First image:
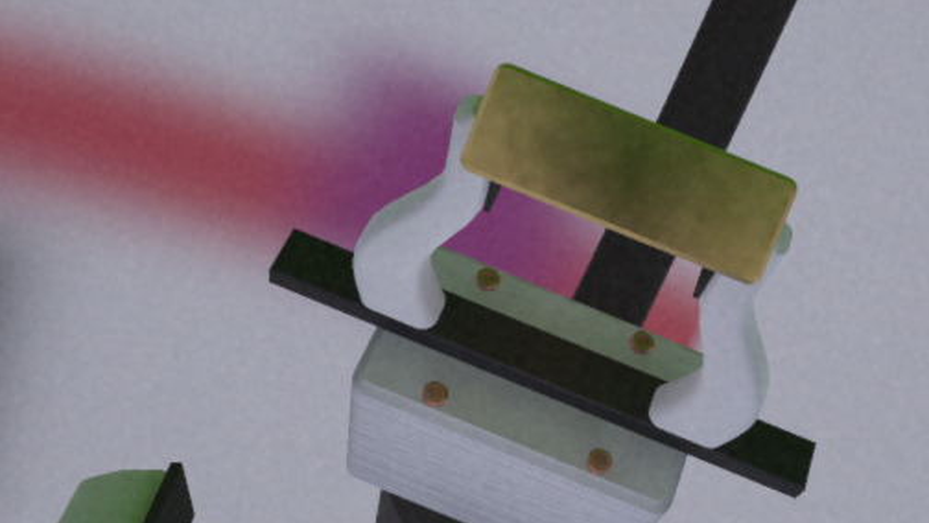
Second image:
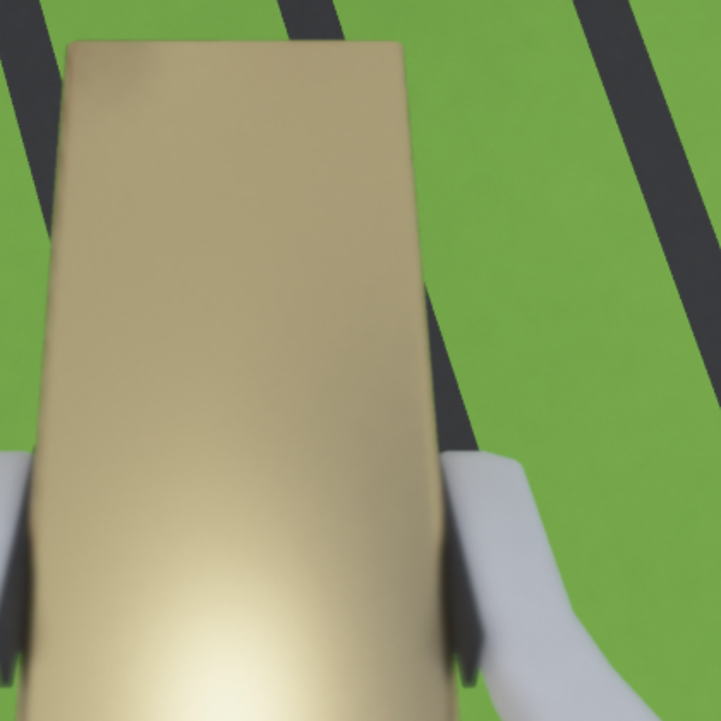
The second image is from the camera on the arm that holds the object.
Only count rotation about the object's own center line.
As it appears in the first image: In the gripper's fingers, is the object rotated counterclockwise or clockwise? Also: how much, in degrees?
0°
